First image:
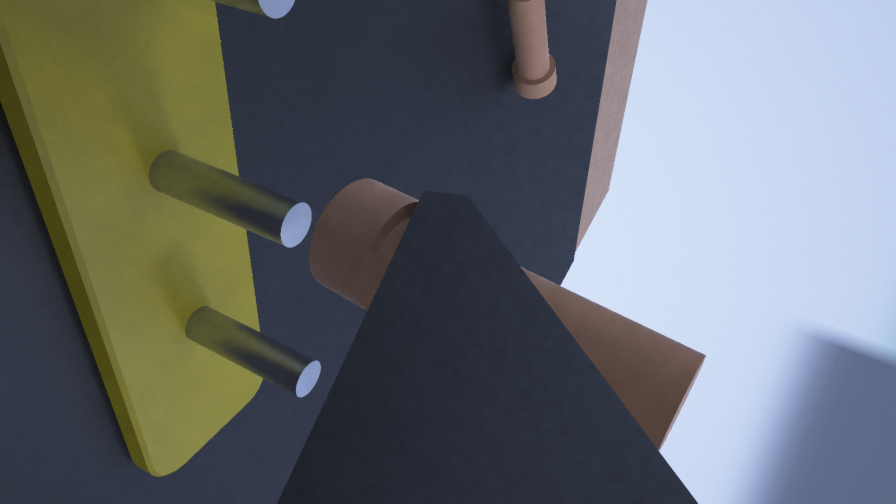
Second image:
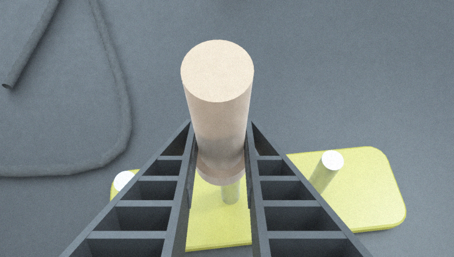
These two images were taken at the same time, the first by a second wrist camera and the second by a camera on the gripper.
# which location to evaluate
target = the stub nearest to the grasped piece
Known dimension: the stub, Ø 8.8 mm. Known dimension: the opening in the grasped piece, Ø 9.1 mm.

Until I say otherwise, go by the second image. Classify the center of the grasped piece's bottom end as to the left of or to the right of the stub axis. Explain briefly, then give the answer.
Leading end at x=221, y=159, stub at x=230, y=170
Gap along the axis ≈ 11.9 mm
Pushed straight on, it lands at x=222, y=171
Its miss has a component of 7.9 px to the left
Scale that way ≈ 2.49 px/mm
Offset = 7.9 / 2.49 = 3.2 mm
Final answer: Left
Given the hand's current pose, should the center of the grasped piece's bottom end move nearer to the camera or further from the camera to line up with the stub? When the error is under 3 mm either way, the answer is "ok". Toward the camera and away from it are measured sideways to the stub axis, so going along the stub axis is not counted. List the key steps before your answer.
The second image: leading end at x=221, y=159, stub at x=230, y=170
The first image: leading end at x=349, y=232, stub at x=296, y=225
Let g be the gap along the axis, d the offset away from the second image's camera, and s the offset to the right in the second image
s ≈ -3.2 mm
In the second image it looks 4.2 mm out along the axis: 0.38 g + 0.92 d + 0.03 s = 4.2
In the first image it looks 8.8 mm out along the axis: 0.84 g + 0.42 d + 0.34 s = 8.8
Solving: g = 11.9 mm, d = -0.2 mm
Final answer: ok
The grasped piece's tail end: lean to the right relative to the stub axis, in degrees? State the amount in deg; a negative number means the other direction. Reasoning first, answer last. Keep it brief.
Leading end at x=221, y=159
50 mm back along its center line: x=218, y=93
If it were straight, that would be at x=216, y=72
The difference has a component of 1.4 px to the right
At about 4.28 px/mm, that's 1.4 / 4.28 = 0.3 mm
Its tail end leans asin(0.3 / 50) = 0° that way
Final answer: 0
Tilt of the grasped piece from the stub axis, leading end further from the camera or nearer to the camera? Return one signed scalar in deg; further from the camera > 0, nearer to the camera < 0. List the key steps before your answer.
Leading end at x=221, y=159
50 mm back along its center line: x=218, y=93
If it were straight, that would be at x=216, y=72
The difference has a component of 20.0 px nearer to the camera
At about 3.43 px/mm, that's 20.0 / 3.43 = 5.8 mm
Its tail end leans asin(5.8 / 50) = 7° that way, so its leading end points further from the camera
Final answer: 7
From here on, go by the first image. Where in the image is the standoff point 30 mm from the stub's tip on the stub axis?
x=439, y=284
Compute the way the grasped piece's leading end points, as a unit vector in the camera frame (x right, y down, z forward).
[-0.81, -0.40, 0.42]
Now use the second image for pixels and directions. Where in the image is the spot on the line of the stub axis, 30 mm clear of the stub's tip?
x=230, y=134
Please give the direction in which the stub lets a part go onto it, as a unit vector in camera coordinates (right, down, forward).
[0.01, 0.49, 0.87]
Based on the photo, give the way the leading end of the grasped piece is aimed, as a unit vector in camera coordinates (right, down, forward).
[0.00, 0.39, 0.92]
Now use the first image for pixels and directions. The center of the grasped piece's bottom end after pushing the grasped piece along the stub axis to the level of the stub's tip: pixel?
x=295, y=210
